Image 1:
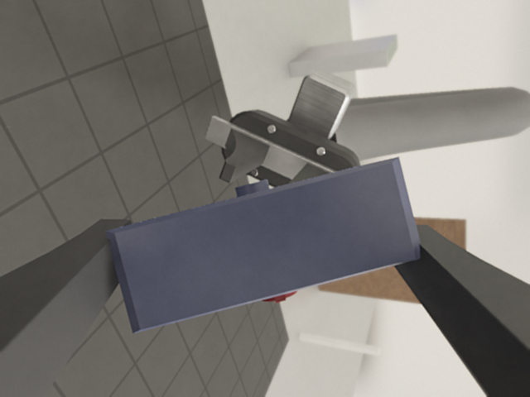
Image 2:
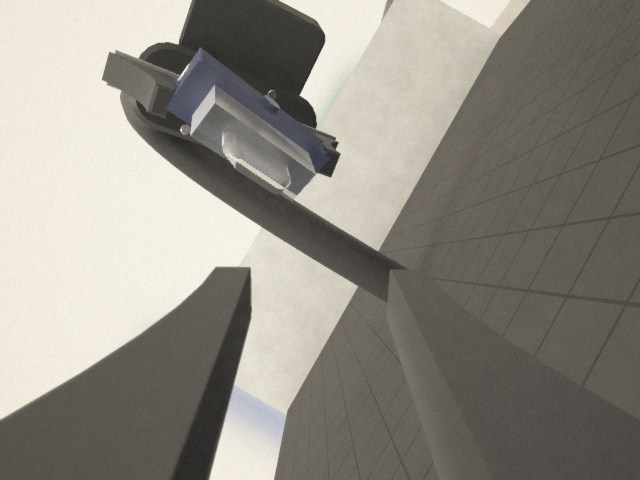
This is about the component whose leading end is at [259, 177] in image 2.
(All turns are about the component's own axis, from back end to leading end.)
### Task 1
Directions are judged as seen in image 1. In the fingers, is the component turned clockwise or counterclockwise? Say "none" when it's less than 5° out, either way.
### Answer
Counterclockwise
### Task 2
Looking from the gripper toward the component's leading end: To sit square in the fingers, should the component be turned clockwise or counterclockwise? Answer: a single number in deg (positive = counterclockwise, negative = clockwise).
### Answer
-15
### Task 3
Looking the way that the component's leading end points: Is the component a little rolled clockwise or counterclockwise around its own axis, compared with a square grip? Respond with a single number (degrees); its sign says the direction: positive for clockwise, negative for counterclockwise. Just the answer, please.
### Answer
-15
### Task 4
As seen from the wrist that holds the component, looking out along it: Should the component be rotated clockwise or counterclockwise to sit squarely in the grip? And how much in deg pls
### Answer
Clockwise, 15°
